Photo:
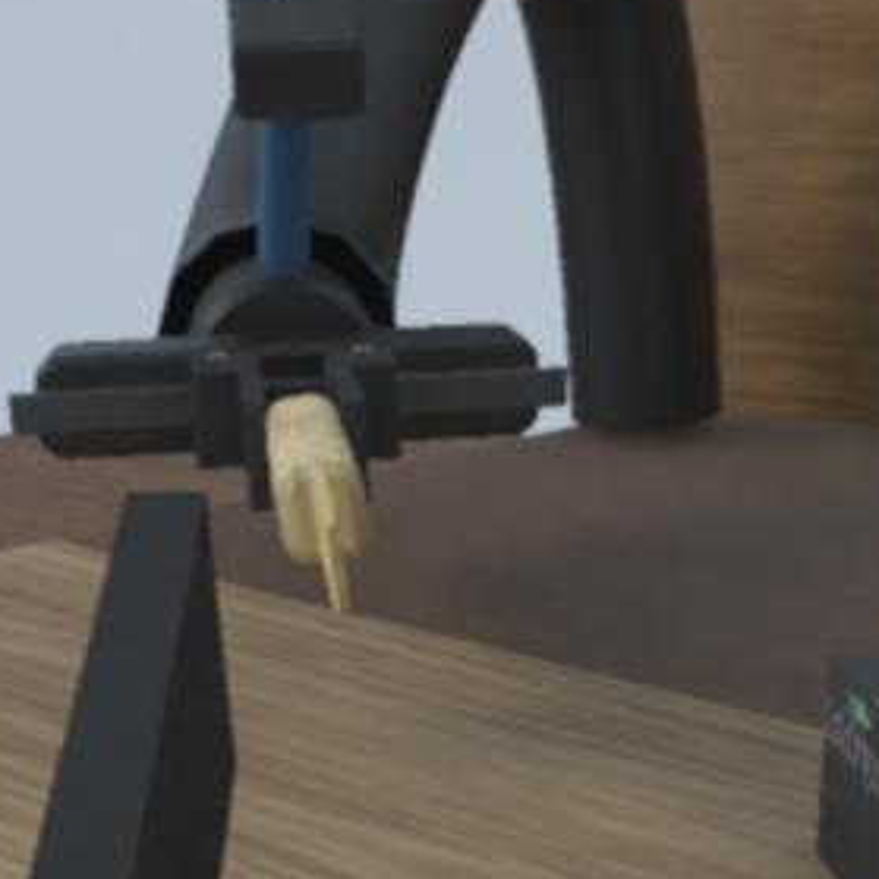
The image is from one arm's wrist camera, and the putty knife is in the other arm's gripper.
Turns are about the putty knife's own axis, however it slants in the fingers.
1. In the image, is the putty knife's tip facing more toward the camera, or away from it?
toward
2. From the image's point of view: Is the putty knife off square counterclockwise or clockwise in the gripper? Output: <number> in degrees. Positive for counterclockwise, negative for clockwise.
6
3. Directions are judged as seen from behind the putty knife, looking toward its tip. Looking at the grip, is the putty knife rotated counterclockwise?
no
